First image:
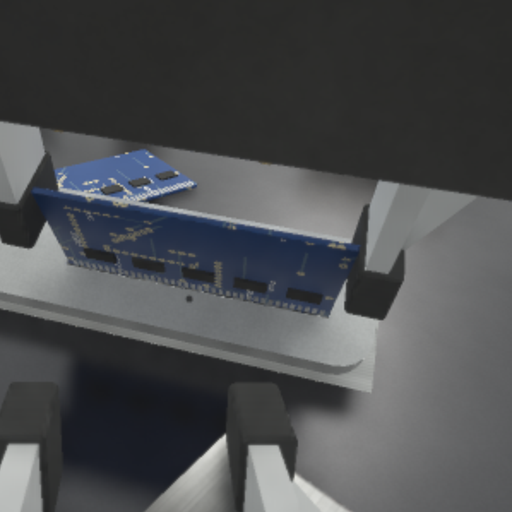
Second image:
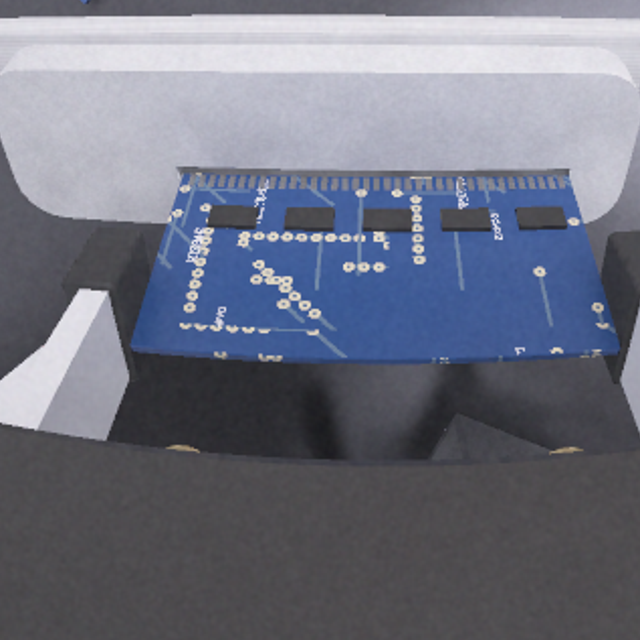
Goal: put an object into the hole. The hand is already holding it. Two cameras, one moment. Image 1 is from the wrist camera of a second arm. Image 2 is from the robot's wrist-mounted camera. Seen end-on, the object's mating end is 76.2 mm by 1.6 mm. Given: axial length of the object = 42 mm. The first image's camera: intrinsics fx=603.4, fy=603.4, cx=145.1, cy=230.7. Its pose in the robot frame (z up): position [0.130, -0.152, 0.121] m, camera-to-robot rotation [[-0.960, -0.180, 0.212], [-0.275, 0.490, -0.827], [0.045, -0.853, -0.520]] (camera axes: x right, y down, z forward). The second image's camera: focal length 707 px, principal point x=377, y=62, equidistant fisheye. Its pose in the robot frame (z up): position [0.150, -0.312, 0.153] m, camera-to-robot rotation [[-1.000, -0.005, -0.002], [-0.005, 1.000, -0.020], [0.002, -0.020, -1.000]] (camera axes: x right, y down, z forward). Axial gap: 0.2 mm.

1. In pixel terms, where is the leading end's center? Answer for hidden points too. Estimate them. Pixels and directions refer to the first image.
x=193, y=286
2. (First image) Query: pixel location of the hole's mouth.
x=192, y=285
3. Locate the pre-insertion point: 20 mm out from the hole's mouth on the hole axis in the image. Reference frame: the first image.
x=189, y=256
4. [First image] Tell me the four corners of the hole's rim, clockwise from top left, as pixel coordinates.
x=70, y=255, x=328, y=307, x=327, y=317, x=67, y=264
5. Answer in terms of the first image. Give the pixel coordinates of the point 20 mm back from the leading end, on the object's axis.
x=190, y=257
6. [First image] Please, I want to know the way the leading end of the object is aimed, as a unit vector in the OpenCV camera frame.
[0.11, 0.45, 0.88]
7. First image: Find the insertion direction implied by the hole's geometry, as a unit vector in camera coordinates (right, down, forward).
[0.11, 0.45, 0.89]
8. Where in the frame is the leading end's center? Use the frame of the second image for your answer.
x=376, y=179
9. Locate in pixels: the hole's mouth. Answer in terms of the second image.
x=374, y=177
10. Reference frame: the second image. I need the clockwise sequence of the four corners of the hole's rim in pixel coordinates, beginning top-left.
x=179, y=167, x=568, y=169, x=566, y=180, x=182, y=178
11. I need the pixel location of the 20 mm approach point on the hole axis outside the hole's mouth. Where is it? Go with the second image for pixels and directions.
x=373, y=252
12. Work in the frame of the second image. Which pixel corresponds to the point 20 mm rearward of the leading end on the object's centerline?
x=375, y=255
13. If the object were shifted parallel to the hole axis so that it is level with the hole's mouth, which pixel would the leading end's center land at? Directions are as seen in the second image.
x=376, y=179
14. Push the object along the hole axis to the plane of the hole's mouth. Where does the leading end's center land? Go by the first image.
x=193, y=286
